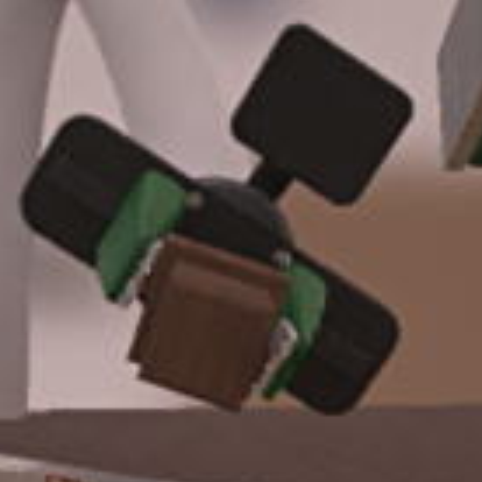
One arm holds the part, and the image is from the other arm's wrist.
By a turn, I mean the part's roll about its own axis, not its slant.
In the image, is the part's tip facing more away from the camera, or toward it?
Toward
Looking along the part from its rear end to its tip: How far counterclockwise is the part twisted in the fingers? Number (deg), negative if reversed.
-14
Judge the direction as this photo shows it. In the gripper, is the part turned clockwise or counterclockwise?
Counterclockwise
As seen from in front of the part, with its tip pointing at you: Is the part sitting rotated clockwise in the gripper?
No
